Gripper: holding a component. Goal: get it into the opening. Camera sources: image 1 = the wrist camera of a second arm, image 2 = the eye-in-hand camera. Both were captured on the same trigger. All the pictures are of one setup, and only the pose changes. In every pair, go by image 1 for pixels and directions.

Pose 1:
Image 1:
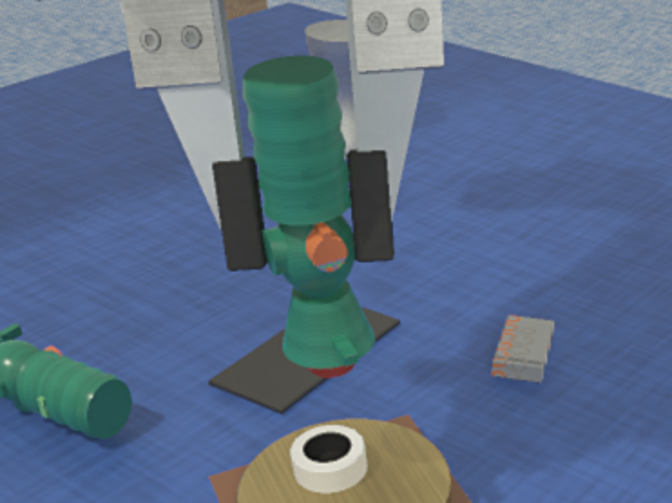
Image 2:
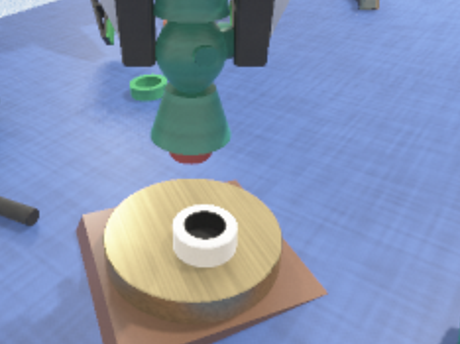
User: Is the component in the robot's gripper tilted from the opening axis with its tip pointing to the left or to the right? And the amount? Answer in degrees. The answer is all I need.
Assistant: 0°
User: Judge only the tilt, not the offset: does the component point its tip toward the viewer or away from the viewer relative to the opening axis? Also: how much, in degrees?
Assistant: 0°

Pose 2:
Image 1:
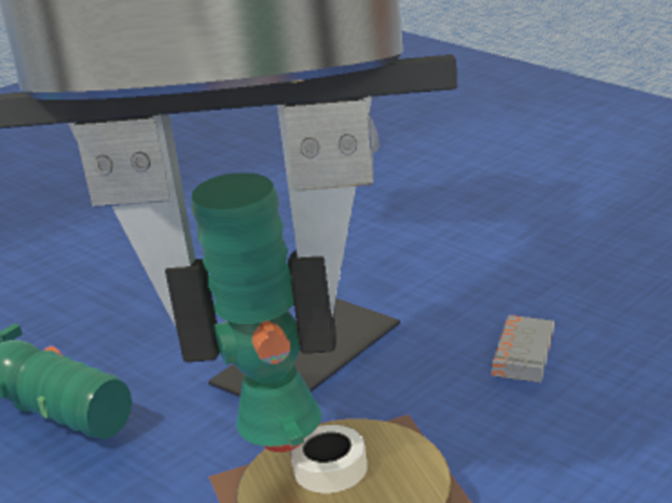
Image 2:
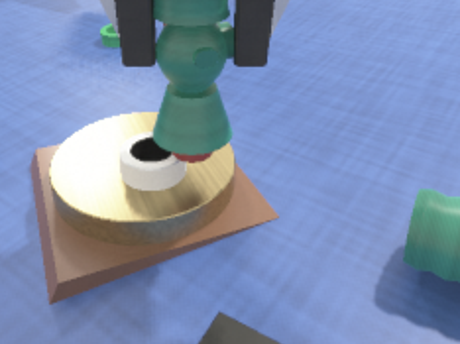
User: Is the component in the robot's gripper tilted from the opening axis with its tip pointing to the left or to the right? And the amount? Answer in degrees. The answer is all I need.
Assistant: 0°
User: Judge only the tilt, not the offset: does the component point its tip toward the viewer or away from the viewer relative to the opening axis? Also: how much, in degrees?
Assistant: 0°
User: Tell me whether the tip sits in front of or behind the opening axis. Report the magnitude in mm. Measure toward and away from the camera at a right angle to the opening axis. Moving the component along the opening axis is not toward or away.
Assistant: 4.9 mm behind

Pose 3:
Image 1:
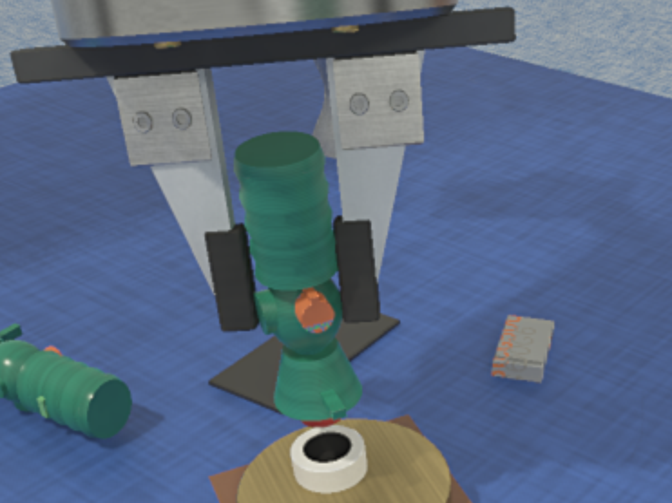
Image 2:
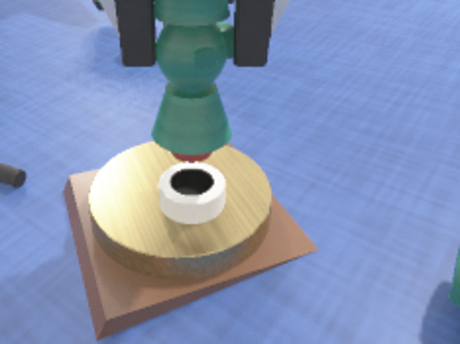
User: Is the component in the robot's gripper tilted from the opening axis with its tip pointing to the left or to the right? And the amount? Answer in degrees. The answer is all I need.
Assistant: 0°
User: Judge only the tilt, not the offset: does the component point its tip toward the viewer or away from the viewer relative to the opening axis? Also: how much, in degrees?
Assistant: 0°
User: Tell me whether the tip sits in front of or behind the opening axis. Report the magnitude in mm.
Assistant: 0.0 mm

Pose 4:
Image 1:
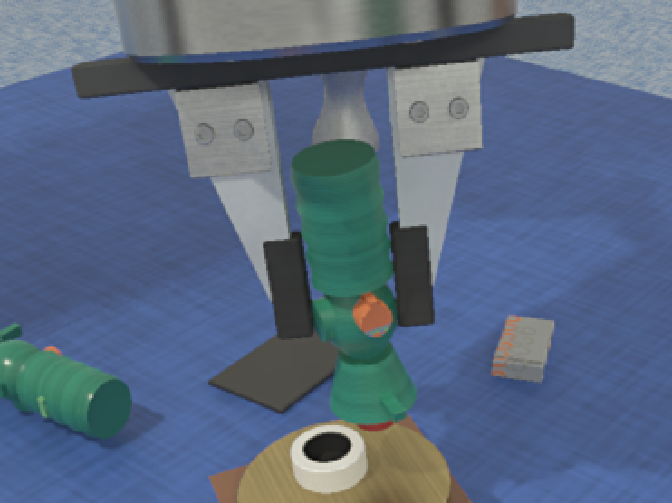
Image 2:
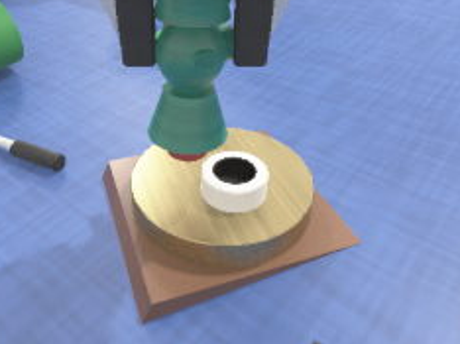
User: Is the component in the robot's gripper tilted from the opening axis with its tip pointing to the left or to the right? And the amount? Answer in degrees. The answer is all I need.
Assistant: 2° right
